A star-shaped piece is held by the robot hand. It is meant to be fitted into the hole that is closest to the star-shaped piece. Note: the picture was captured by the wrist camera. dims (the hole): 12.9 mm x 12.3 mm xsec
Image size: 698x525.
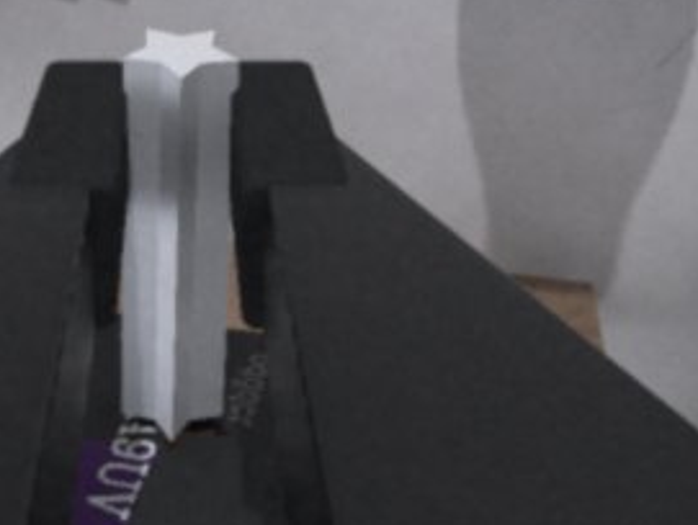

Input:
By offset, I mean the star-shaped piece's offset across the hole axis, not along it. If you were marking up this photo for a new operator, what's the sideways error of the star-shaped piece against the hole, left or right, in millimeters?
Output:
Left, 1 mm
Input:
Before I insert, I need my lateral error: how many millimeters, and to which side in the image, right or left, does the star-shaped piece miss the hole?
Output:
1 mm, left
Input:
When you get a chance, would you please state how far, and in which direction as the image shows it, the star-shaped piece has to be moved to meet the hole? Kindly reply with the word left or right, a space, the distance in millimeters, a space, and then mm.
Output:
right 1 mm
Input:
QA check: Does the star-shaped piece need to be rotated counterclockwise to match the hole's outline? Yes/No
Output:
No
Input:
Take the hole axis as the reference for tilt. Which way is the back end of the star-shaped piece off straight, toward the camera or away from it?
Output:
Toward the camera, by 9°.
